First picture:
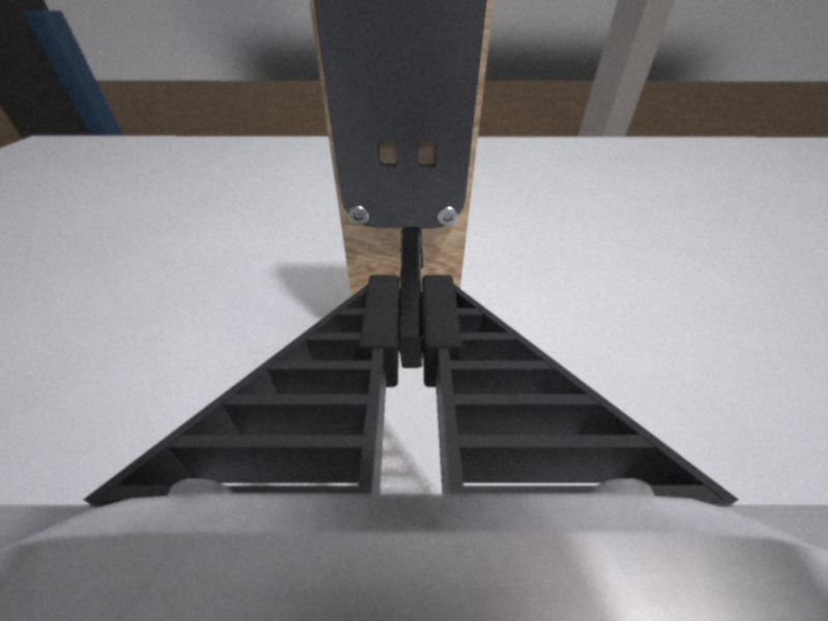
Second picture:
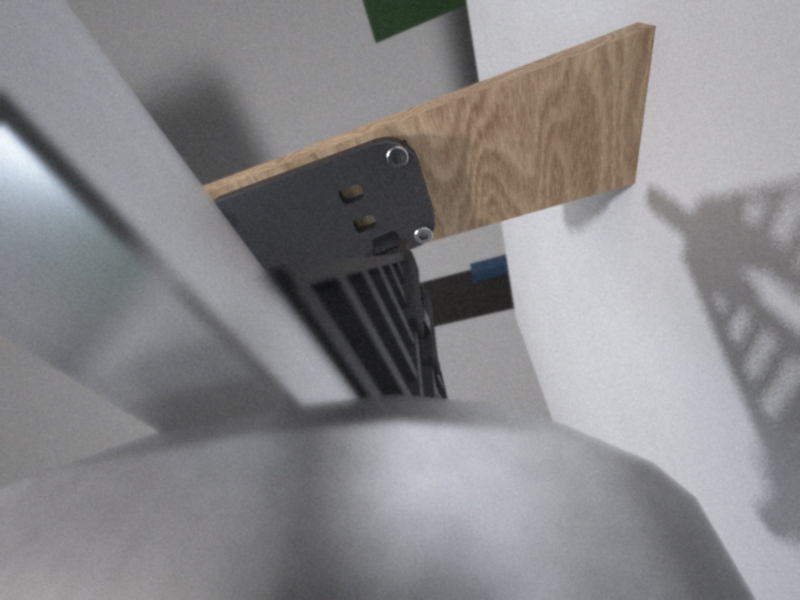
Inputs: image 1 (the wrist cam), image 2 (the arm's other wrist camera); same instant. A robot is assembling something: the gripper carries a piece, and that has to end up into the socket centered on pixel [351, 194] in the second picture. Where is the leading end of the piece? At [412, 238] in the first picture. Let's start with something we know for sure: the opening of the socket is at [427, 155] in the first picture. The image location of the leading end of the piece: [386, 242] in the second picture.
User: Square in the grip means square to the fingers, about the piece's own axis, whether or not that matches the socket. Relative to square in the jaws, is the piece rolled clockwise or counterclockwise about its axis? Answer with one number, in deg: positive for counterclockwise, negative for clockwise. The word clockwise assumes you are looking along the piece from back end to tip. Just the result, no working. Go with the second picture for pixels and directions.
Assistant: 3.4

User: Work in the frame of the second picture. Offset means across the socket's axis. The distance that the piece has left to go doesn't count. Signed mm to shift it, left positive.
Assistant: 12 mm

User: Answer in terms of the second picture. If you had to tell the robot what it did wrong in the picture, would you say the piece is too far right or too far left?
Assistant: I'd say it's too far right.
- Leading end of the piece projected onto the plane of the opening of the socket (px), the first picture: [413, 192]
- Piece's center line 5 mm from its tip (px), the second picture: [388, 252]
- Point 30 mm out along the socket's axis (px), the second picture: [341, 246]
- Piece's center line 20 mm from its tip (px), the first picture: [411, 294]
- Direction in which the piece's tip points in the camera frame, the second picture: [-0.12, -0.65, 0.76]

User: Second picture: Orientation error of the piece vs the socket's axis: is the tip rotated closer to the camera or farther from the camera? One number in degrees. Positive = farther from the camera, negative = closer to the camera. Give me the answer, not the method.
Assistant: 3.7

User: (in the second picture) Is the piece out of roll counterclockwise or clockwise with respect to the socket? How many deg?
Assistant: 3.3 degrees counterclockwise
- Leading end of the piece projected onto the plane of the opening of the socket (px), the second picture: [387, 194]
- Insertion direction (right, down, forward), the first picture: [0.02, -0.67, 0.74]
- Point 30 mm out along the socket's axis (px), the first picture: [428, 199]
